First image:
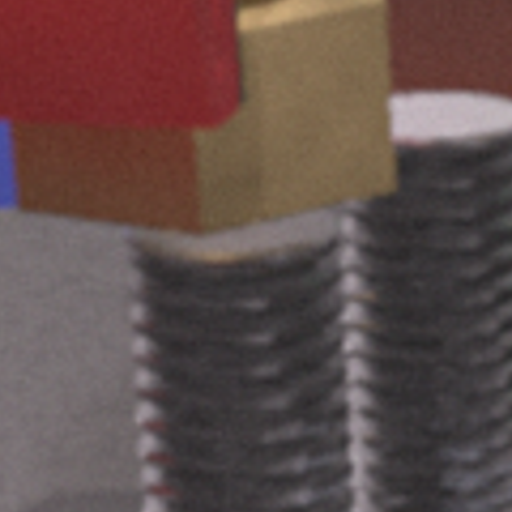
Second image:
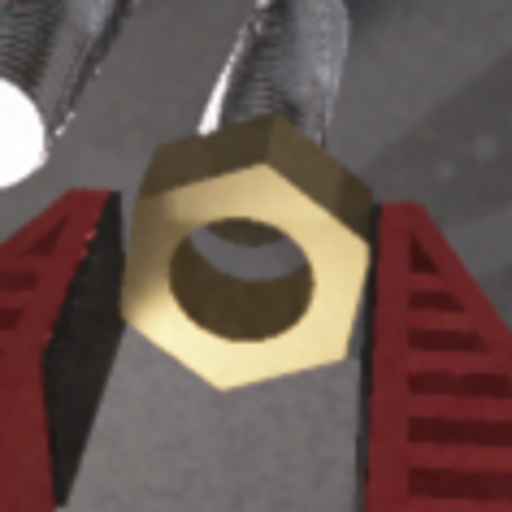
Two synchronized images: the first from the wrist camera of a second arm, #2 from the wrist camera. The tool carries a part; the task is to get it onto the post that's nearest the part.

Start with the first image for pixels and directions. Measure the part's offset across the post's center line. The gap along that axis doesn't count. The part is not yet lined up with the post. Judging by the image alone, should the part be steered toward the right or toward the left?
Toward the right
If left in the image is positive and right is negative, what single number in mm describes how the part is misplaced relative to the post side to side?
+2 mm
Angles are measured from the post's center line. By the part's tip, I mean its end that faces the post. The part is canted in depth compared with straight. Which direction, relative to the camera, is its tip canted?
Away from the camera
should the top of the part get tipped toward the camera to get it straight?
no
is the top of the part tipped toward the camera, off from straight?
yes
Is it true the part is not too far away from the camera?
Yes
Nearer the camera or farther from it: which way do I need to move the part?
Farther from it.
